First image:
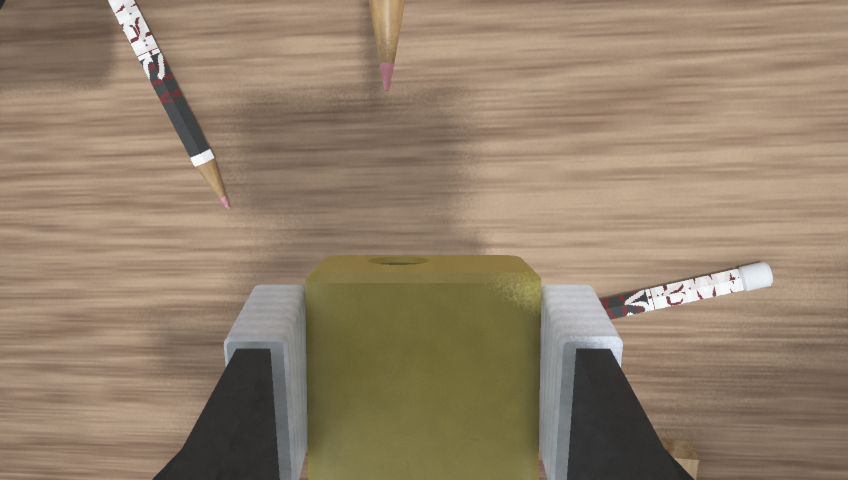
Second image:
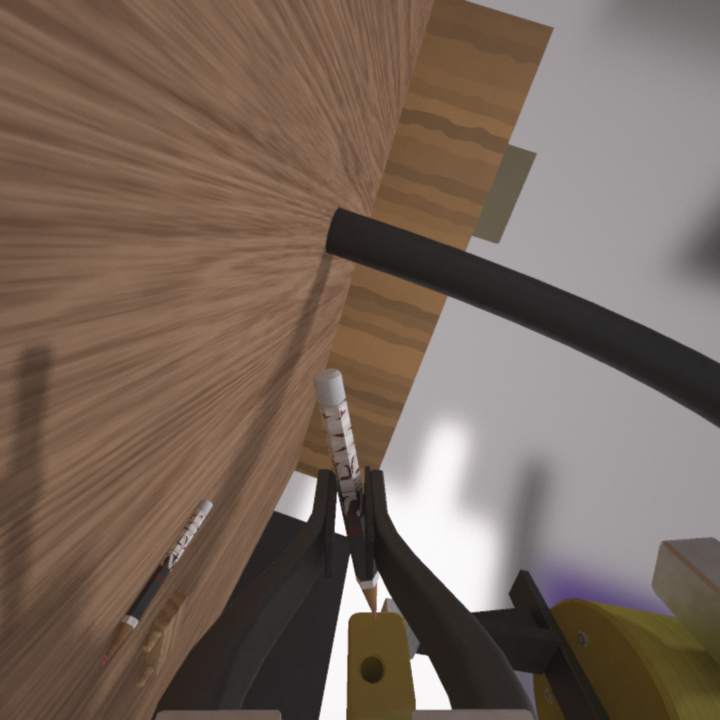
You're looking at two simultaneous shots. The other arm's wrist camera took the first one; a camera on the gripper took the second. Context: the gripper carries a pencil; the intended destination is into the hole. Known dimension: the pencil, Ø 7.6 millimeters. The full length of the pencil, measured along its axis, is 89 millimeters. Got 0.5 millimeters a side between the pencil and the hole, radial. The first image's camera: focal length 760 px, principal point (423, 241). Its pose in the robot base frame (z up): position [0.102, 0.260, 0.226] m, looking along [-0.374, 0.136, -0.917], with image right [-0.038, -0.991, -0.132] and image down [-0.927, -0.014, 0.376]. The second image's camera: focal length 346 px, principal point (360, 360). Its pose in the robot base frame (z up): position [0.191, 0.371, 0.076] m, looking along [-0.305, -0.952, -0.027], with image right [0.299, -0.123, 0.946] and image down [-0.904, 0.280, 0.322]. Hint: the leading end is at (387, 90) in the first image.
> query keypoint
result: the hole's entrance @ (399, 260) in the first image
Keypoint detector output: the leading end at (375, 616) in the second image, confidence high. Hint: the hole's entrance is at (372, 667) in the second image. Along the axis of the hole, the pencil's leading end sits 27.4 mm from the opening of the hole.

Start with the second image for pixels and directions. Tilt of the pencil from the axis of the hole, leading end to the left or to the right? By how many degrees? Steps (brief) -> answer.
Leading end at (375, 616)
50 mm back along its center line: (350, 493)
If it were straight, that would be at (381, 491)
The difference has a component of 30.5 px to the left
At about 3.37 px/mm, that's 30.5 / 3.37 = 9.1 mm
Its tail end leans asin(9.1 / 50) = 10° that way, so its leading end points to the right
Answer: Right, 10 degrees
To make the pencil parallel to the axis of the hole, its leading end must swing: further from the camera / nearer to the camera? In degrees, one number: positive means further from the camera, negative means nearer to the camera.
-1
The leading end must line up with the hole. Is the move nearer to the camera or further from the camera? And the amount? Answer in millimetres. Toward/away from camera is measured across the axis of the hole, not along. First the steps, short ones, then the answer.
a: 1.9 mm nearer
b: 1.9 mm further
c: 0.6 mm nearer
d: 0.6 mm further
The second image: leading end at (375, 616), hole at (372, 667)
The first image: leading end at (387, 90), hole at (399, 260)
Let g be the gap along the axis, d the offset away from the second image's camera, and s the offset to the right in the second image
s ≈ 0.3 mm
In the second image it looks 12.9 mm out along the axis: 0.53 g + 0.85 d = 12.9
In the first image it looks 27.1 mm out along the axis: 0.99 g - 0.02 d - 0.13 s = 27.1
Solving: g = 27.4 mm, d = -1.9 mm
Answer: b
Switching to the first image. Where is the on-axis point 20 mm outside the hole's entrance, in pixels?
(398, 137)
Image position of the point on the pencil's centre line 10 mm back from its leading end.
(387, 29)
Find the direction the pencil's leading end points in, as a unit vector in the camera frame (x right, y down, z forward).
[0.00, 1.00, -0.08]
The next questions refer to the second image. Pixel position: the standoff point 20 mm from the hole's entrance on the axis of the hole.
(373, 627)
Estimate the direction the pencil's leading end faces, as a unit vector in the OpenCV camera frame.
[0.16, 0.94, 0.29]
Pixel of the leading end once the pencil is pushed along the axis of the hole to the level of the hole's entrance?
(372, 673)
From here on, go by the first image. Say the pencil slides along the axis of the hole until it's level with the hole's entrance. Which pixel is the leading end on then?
(387, 260)
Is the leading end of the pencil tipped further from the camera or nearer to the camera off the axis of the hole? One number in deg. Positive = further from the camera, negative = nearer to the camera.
-11
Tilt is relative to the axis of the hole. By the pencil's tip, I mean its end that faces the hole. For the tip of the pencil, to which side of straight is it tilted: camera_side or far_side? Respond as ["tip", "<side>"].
["tip", "camera_side"]
